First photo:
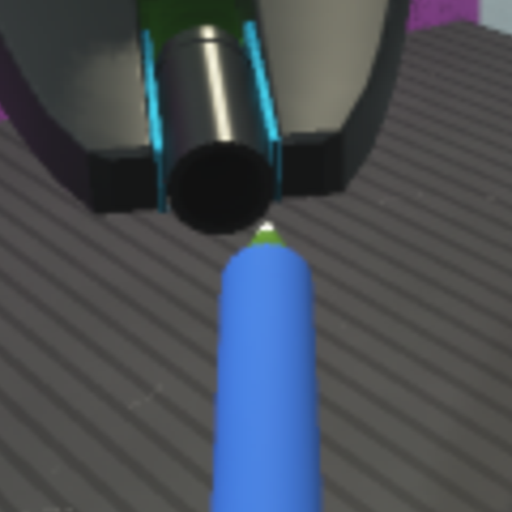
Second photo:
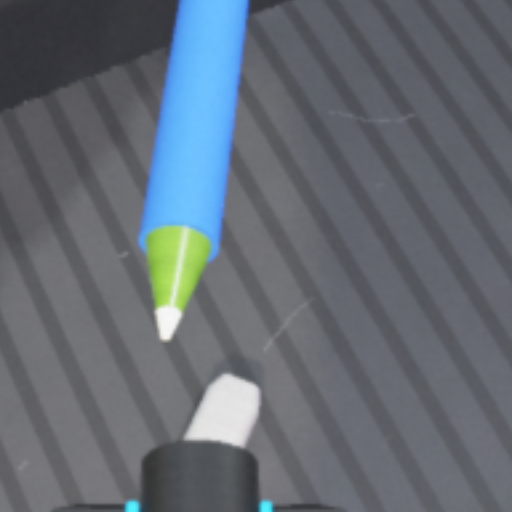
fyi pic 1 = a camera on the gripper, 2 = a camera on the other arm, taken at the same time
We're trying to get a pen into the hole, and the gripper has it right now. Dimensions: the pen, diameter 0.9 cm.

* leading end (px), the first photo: (267, 227)
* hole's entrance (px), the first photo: (221, 189)
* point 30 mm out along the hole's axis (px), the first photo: (246, 347)
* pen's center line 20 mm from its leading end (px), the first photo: (267, 326)
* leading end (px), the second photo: (165, 337)
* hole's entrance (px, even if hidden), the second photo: (199, 467)
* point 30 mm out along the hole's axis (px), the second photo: (202, 240)
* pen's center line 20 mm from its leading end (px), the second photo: (186, 188)
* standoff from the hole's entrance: 14.0 mm
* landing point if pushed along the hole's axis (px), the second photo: (161, 451)
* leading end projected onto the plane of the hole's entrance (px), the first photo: (254, 159)

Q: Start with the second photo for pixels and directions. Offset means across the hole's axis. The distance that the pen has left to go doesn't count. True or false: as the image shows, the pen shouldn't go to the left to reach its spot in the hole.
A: True

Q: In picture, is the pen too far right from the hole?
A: No

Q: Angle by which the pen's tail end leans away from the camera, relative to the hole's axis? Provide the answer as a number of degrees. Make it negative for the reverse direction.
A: -5

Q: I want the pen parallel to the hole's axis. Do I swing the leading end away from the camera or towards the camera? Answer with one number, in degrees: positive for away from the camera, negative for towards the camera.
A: -5

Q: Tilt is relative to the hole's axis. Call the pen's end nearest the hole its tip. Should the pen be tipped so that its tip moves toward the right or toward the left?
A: Its tip should move toward the right.

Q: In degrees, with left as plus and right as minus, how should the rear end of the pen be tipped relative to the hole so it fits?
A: +6°

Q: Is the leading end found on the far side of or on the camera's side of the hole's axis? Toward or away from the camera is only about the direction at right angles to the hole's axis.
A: camera's side
